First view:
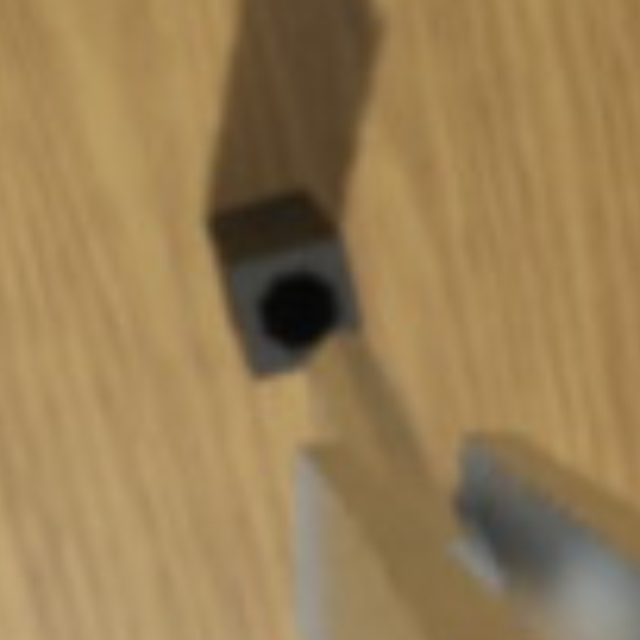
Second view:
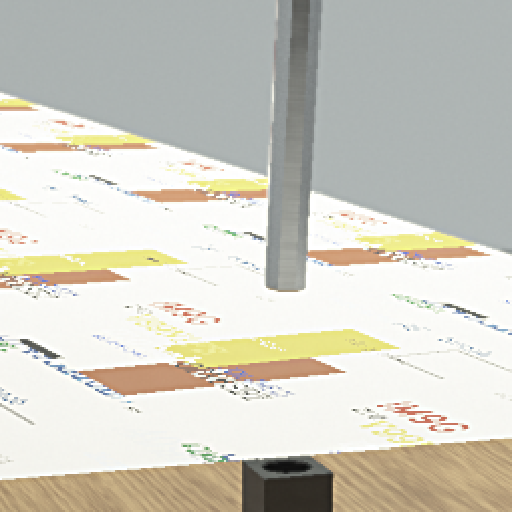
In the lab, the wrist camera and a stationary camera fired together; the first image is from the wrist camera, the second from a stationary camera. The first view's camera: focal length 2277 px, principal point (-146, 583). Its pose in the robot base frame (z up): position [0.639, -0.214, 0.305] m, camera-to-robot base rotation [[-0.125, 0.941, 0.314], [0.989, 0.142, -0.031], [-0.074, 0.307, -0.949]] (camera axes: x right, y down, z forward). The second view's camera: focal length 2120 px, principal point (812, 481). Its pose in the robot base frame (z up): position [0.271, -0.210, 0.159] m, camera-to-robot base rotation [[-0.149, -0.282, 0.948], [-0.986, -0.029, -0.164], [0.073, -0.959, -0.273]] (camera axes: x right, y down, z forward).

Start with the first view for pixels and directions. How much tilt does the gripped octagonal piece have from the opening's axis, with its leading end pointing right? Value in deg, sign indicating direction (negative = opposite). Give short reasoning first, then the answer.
Leading end at (347, 370)
30 mm back along its center line: (377, 440)
If it were straight, that would be at (391, 445)
The difference has a component of 14.8 px left
At about 11.42 px/mm, that's 14.8 / 11.42 = 1.3 mm
Its back end leans asin(1.3 / 30) = 2° that way, so its leading end points right
So: 2

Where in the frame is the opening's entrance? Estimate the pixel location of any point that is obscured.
(299, 310)

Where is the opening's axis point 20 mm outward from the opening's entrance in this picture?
(319, 347)

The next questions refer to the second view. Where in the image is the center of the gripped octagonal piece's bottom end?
(284, 288)

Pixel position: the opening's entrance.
(287, 466)

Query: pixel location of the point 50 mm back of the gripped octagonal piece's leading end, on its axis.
(297, 26)

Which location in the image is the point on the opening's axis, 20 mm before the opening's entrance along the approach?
(287, 368)

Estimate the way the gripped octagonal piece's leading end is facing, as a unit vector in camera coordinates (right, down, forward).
[-0.12, 0.95, 0.27]

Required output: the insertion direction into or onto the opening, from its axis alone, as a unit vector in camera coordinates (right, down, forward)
[-0.07, 0.96, 0.27]

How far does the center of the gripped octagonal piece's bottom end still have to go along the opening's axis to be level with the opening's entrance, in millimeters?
36.0 mm

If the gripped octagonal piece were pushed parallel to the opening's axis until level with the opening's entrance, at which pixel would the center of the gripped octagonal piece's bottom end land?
(283, 467)

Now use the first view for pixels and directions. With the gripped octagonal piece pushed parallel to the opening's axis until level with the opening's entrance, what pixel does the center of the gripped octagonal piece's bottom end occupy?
(306, 302)
